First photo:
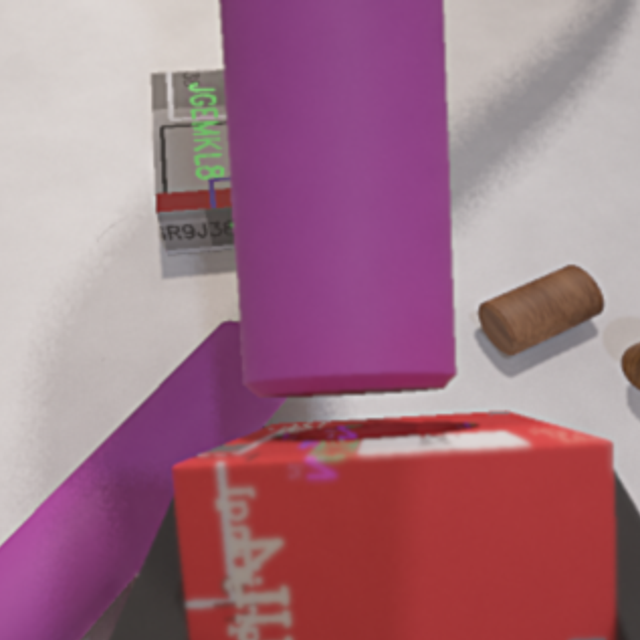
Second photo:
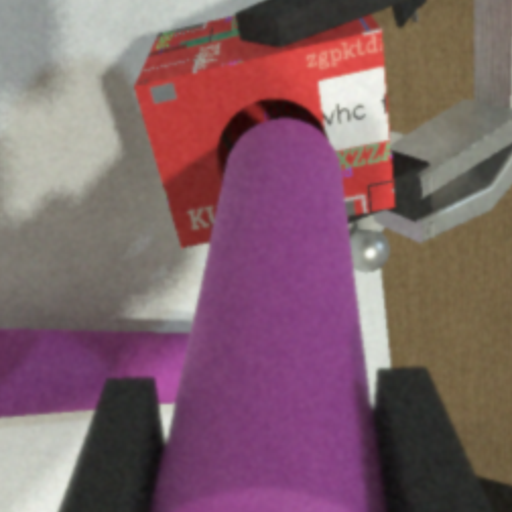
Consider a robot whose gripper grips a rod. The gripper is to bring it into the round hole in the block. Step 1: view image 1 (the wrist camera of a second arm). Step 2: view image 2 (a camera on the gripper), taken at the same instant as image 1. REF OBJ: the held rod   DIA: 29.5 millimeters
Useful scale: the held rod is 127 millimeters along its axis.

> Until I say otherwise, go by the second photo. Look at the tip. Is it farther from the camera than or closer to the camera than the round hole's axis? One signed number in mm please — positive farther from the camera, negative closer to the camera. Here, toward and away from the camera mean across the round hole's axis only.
+2.8
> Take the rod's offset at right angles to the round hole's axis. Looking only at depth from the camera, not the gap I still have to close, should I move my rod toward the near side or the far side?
Toward the near side.
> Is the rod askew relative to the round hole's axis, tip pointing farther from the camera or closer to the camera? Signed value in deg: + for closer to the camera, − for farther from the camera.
0
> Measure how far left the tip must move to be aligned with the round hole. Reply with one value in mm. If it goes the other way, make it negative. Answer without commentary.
+2.1
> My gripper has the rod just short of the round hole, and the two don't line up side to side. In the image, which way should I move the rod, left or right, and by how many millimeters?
Left, 2.1 mm
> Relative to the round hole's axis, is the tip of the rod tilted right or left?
right
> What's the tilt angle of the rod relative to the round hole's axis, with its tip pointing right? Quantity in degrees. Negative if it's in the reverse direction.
+3
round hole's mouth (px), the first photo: (375,430)
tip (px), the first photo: (351,393)
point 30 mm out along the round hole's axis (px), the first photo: (362,211)
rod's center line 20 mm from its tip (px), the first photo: (344,246)
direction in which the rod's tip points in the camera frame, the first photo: [0.04, 0.99, 0.10]
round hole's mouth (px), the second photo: (273,158)
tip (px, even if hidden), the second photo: (282,176)
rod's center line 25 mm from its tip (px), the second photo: (281,216)
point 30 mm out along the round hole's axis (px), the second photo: (277,205)
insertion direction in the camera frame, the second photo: [0.01, -0.64, 0.77]
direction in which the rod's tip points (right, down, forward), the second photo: [0.06, -0.63, 0.77]
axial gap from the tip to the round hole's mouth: 5.6 mm
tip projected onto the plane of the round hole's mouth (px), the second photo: (282,168)
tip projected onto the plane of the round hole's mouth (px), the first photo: (354,432)
